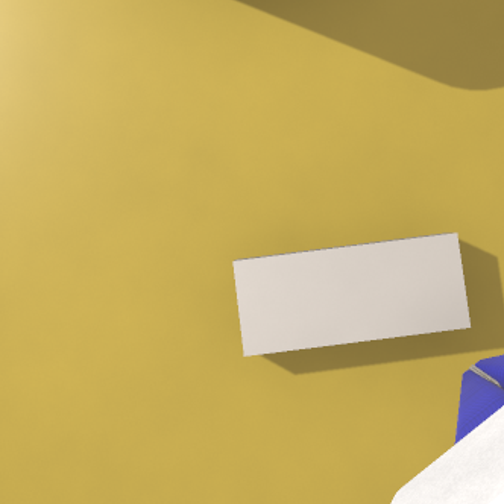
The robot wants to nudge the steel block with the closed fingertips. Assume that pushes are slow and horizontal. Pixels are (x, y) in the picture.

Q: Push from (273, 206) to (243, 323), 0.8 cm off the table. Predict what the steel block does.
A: It slides, and turns counterclockwise by about 30° (seen from above).
